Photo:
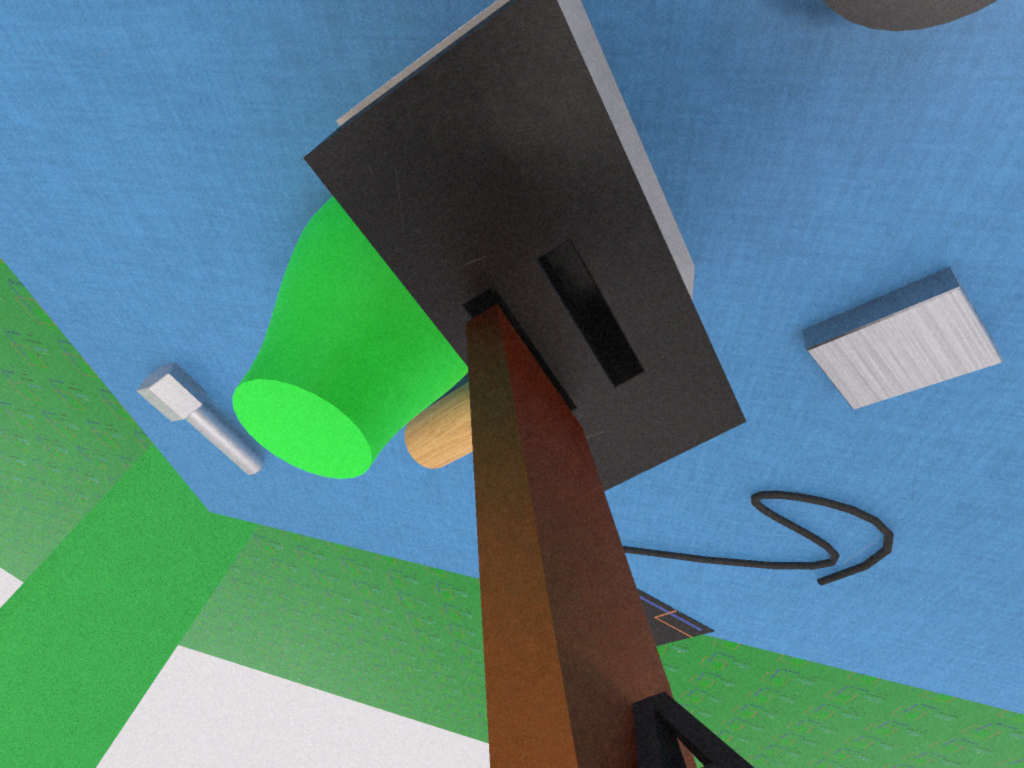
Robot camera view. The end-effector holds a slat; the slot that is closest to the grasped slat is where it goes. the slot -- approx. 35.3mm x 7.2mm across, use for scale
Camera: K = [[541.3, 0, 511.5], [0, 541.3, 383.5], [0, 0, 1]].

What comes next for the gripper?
It's lined up and straight, so slide it straight in.
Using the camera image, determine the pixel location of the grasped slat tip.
(528, 378)
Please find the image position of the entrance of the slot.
(523, 360)
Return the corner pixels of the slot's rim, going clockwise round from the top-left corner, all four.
(462, 305), (493, 286), (576, 408), (549, 423)
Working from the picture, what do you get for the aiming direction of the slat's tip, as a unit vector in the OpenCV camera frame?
[-0.10, -0.54, 0.83]
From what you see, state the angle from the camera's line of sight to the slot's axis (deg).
31 degrees
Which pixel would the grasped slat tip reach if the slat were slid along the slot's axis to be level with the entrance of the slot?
(524, 360)
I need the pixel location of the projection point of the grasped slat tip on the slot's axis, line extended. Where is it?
(527, 378)
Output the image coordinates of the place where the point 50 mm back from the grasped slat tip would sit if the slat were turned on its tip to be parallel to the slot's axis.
(577, 595)
